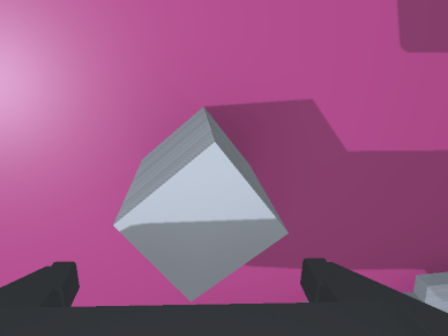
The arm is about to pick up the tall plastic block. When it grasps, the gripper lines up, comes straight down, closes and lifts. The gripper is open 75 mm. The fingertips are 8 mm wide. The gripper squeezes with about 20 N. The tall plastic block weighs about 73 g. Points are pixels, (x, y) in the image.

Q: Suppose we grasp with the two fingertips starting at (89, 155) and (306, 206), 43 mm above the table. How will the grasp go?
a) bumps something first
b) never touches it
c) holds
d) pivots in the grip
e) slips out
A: c
